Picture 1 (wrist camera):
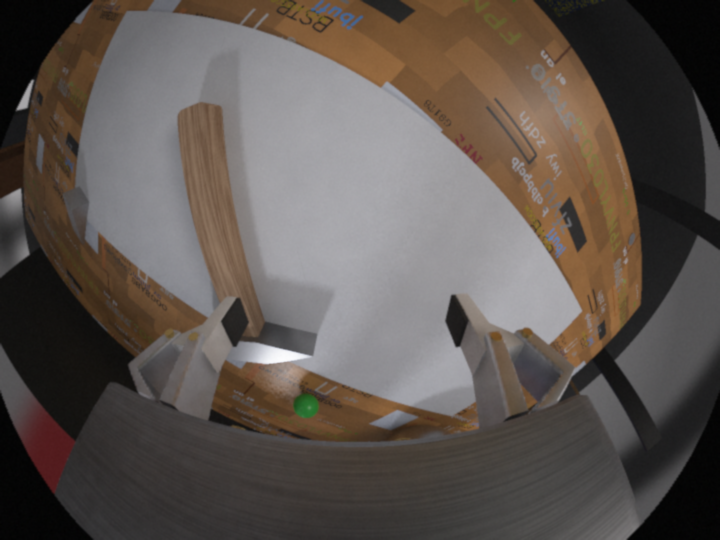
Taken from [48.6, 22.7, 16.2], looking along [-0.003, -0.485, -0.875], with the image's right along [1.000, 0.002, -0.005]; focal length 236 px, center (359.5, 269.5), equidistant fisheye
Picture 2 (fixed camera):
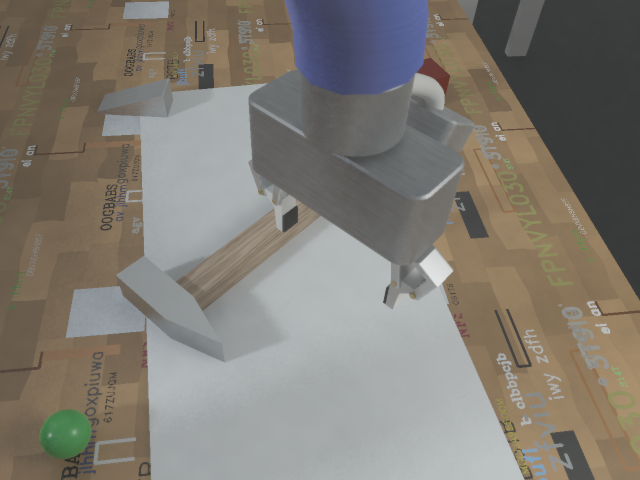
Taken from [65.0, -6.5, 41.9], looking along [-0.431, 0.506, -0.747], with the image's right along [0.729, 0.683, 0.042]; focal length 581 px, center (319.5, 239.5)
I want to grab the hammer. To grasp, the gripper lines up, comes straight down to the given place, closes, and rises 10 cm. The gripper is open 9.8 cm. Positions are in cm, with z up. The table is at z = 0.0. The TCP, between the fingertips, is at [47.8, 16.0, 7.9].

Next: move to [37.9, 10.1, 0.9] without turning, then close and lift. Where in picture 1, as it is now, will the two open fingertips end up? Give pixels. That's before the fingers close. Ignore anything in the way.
[203, 307] and [293, 310]

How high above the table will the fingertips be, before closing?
0.9 cm

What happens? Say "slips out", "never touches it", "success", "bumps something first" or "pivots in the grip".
success

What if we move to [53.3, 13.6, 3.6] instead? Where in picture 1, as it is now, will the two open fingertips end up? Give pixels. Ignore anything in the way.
[357, 300] and [491, 295]

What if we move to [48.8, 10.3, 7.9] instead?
[286, 379] and [441, 376]

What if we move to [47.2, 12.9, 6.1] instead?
[260, 331] and [419, 331]

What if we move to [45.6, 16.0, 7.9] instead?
[210, 307] and [402, 309]

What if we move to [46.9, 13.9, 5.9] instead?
[252, 315] and [415, 315]

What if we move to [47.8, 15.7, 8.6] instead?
[240, 324] and [451, 322]

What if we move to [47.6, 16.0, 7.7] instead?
[243, 307] and [442, 305]
